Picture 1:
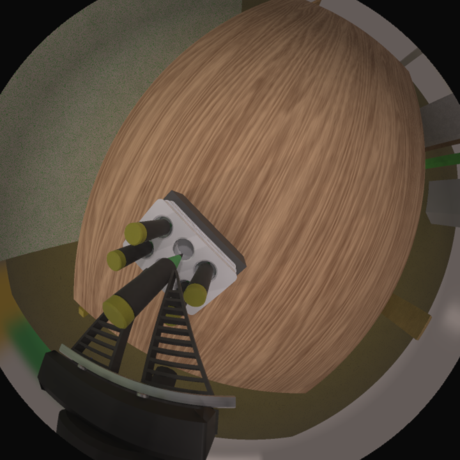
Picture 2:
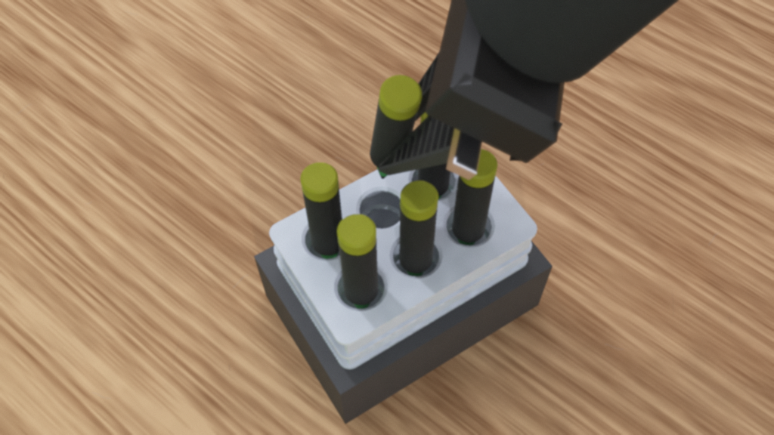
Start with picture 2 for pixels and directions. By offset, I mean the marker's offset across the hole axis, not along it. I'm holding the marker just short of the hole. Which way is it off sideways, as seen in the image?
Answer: Right.
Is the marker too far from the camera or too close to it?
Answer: Too far from the camera, by 5.3 mm.
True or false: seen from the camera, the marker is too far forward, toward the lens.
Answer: False
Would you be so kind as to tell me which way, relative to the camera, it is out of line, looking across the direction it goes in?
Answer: Away from the camera
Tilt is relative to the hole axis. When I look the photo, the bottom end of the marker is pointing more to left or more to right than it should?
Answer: left
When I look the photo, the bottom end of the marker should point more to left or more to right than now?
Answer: right
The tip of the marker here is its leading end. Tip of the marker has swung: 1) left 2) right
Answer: 1
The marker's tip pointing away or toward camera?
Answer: away
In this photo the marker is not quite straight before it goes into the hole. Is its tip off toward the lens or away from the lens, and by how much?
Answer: Away from the lens, 11°
